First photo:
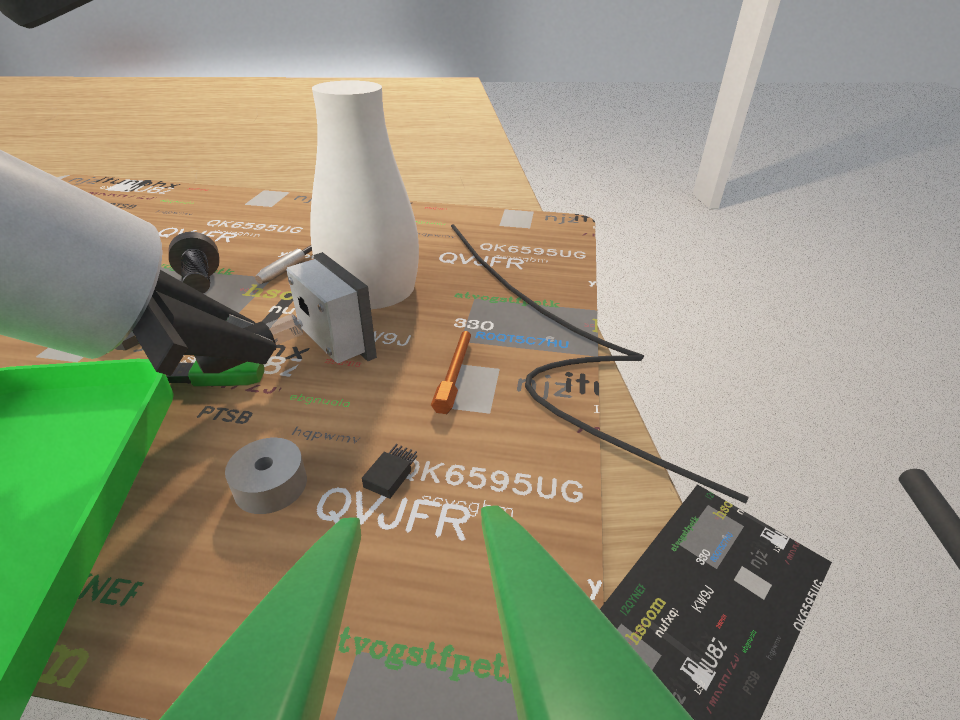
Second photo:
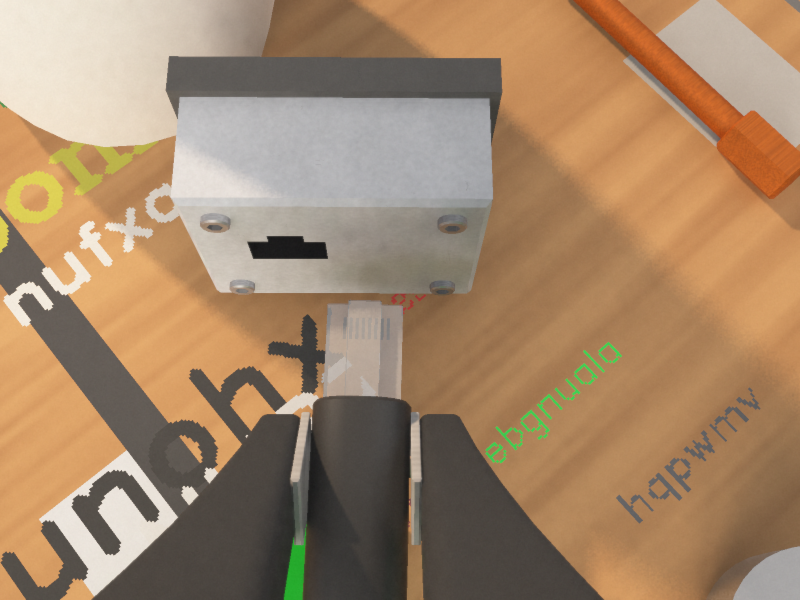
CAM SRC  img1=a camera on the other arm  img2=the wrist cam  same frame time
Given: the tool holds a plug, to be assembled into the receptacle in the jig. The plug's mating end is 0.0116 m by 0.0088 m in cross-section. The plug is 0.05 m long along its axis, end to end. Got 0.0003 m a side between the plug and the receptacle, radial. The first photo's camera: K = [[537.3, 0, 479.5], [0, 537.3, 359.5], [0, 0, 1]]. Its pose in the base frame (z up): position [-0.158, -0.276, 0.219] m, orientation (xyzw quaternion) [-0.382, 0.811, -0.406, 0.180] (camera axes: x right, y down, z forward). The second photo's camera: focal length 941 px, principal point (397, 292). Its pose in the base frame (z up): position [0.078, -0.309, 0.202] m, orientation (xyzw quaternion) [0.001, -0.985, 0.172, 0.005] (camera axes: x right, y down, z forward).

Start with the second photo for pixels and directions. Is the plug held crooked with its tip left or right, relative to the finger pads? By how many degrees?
right, 2 degrees
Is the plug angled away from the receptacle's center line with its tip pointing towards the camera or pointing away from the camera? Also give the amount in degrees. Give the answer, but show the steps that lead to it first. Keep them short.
Tip at (366, 309)
30 mm back along its center line: (358, 504)
If it were straight, that would be at (363, 503)
The difference has a component of 1.5 px away from the camera
At about 0.92 px/mm, that's 1.5 / 0.92 = 1.6 mm
Its rear end leans asin(1.6 / 30) = 3° that way, so its tip points towards the camera
Answer: towards, 3 degrees
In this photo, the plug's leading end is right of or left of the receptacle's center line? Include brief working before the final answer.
Tip at (366, 309), receptacle at (288, 250)
Gap along the axis ≈ 9.6 mm
Pushed straight in, it lands at (366, 252)
Its miss has a component of 78.5 px right
Scale that way ≈ 6.26 px/mm
Offset = 78.5 / 6.26 = 12.5 mm
Answer: right
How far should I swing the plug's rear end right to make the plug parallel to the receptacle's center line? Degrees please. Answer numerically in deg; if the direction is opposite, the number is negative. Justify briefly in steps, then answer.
Tip at (366, 309)
30 mm back along its center line: (358, 504)
If it were straight, that would be at (363, 503)
The difference has a component of 4.4 px left
At about 6.8 px/mm, that's 4.4 / 6.8 = 0.6 mm
Its rear end leans asin(0.6 / 30) = 1° that way, so its tip points right
Answer: 1
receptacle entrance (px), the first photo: (303, 306)
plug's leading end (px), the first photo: (297, 324)
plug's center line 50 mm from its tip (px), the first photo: (199, 363)
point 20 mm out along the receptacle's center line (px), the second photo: (283, 371)
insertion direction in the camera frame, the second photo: [0.00, -0.94, 0.34]
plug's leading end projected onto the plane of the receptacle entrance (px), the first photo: (314, 317)
